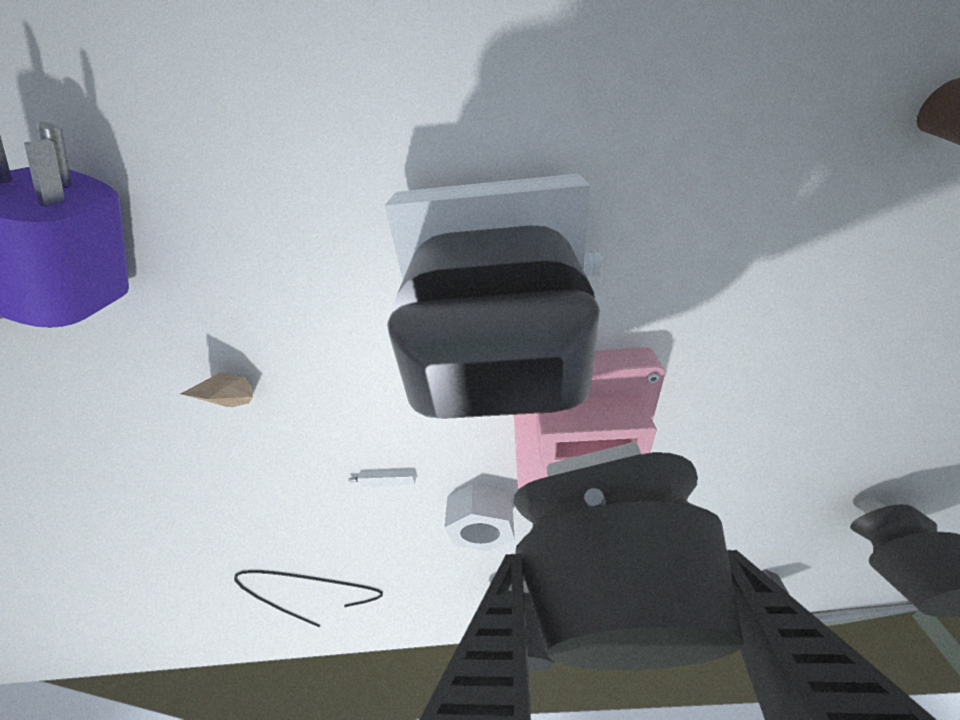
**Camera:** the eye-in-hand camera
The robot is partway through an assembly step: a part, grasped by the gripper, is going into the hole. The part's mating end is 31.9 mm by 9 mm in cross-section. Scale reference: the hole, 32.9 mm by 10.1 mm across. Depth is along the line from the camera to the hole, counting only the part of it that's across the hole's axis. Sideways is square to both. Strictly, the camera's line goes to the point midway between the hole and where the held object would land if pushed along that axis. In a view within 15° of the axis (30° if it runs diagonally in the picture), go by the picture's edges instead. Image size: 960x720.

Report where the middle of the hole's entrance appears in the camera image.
(596, 449)
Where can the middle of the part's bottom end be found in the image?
(593, 460)
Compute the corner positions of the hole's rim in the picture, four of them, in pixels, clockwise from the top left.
(556, 443), (638, 439), (634, 455), (556, 458)
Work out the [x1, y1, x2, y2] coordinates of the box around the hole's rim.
[556, 439, 638, 458]
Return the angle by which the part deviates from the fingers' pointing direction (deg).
0
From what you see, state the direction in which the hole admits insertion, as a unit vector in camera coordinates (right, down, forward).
[0.01, -0.60, 0.80]
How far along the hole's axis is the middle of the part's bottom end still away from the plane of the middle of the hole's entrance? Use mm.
18.0 mm
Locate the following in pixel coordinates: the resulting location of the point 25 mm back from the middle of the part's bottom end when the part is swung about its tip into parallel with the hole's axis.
(612, 528)
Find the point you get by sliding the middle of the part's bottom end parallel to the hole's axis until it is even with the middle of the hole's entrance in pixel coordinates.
(582, 422)
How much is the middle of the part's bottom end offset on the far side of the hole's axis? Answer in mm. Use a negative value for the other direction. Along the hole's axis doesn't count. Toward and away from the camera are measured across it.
-18.1
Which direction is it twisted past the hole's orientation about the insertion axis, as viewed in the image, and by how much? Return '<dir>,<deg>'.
counterclockwise,21
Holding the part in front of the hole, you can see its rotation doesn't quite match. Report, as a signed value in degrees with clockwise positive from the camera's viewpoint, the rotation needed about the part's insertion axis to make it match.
+21 degrees
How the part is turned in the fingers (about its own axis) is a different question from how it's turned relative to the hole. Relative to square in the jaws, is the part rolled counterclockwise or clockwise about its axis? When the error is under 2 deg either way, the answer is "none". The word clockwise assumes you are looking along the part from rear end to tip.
counterclockwise
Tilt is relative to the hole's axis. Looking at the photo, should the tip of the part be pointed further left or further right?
It should be pointed further left.
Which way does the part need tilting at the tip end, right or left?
Left
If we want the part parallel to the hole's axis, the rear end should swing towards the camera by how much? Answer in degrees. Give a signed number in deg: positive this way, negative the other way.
2
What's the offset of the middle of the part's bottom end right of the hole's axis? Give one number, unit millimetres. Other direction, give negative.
-2.3
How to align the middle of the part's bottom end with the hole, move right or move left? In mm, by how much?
2.3 mm right
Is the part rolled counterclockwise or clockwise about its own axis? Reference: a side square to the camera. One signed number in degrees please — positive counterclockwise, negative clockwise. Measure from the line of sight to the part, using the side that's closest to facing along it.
8
